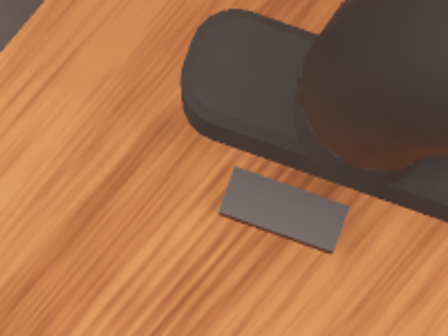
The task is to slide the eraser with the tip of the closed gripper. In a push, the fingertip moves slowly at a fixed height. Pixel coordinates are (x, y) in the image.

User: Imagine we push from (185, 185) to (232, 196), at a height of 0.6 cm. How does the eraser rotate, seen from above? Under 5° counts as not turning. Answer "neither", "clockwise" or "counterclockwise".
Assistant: neither
